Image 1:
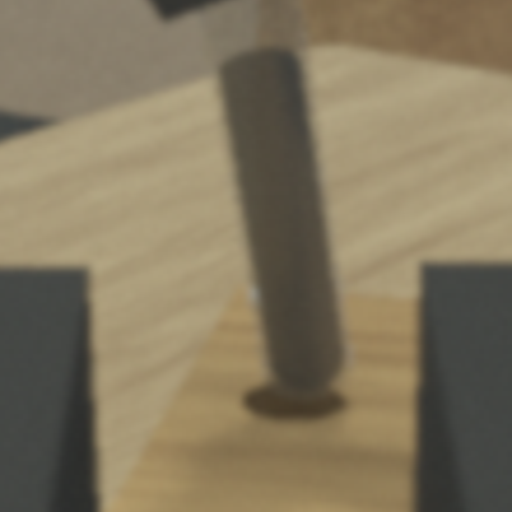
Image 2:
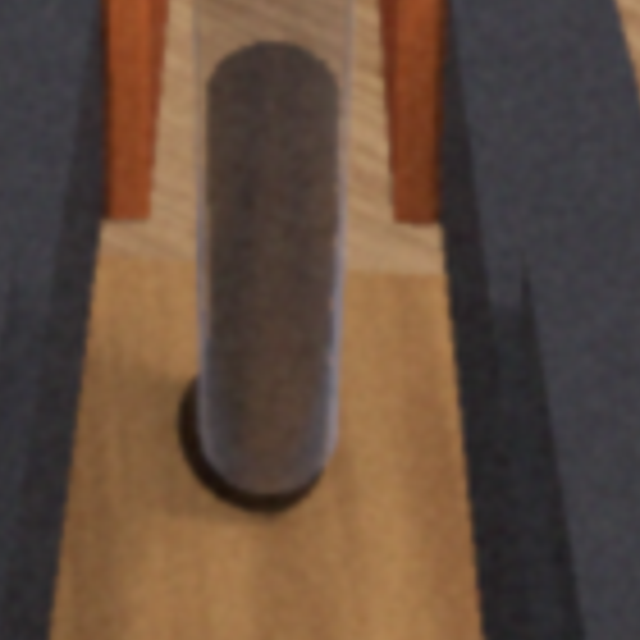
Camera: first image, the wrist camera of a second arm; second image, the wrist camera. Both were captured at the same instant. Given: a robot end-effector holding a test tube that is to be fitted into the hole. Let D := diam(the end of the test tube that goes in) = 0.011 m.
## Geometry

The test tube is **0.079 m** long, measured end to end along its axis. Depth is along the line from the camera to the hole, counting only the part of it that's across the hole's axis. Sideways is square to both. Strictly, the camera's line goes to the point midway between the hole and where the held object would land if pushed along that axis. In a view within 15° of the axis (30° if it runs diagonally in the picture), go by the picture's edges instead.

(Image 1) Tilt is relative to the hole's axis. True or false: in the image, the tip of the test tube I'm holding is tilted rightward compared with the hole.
True
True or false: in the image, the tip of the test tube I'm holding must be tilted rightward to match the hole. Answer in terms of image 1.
False
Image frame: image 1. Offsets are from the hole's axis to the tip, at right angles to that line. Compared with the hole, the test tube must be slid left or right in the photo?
Left
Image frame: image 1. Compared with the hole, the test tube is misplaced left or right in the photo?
Right
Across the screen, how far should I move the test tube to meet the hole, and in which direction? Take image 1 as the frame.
2 mm to the left
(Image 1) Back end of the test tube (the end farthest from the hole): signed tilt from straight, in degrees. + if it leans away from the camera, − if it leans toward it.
-17.7°
